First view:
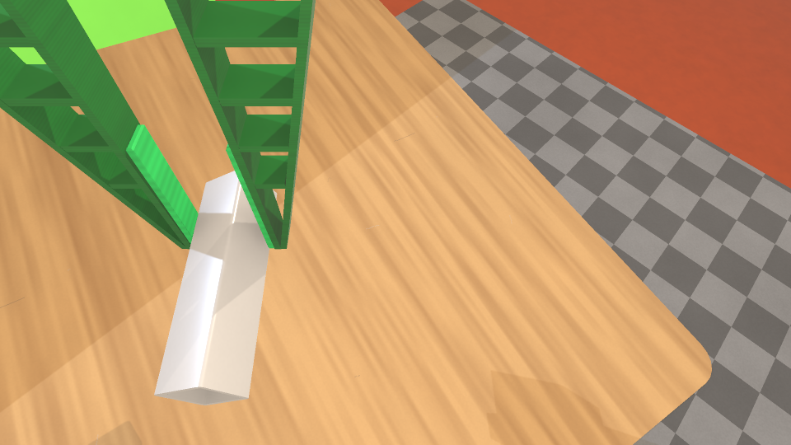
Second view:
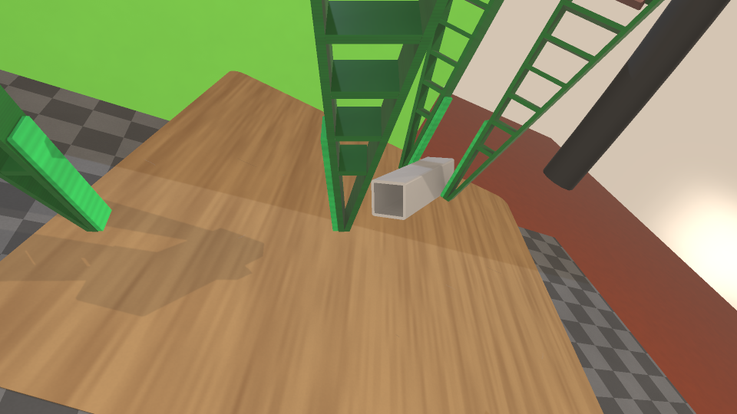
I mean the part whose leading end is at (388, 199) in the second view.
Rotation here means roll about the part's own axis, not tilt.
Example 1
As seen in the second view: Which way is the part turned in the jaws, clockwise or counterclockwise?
Counterclockwise
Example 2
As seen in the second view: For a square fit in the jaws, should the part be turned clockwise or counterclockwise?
Clockwise
